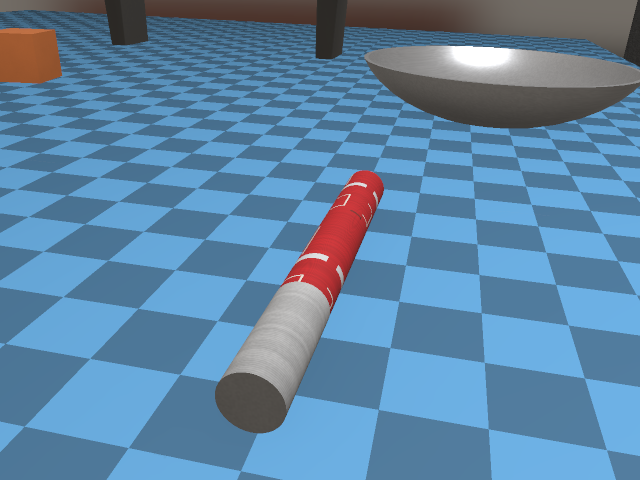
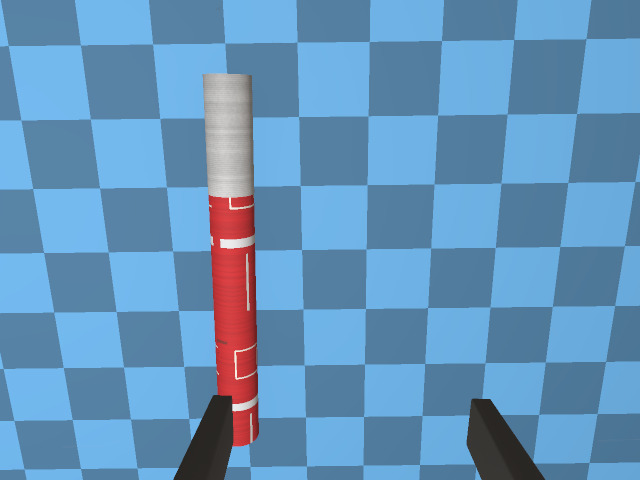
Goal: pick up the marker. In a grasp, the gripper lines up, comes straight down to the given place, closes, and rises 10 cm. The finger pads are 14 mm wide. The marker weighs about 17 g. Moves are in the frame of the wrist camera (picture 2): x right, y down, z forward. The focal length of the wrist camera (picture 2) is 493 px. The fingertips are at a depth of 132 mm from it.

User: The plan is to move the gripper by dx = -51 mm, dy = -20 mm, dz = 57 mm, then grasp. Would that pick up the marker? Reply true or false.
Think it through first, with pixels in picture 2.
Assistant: Open fingertips: (126, 311) and (290, 314)
Their height above the table: 7 mm
Way in: clear.
The fingers overlap it by 9 mm from their tips.
Width at the pads: 17 mm
Once gripped, the pads press on it head-on.
Weight: about 17 g
Center of mass: (234, 271), 17 mm horizontally from the middle of where it's gripped
The pads can hold that.
Answer: true

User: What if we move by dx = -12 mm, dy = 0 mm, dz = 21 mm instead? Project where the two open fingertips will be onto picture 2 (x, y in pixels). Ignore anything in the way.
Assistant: (205, 394) and (408, 396)

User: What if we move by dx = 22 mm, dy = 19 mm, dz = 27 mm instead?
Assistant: (316, 447) and (511, 449)

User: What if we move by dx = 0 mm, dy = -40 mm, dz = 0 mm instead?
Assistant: (232, 271) and (468, 274)
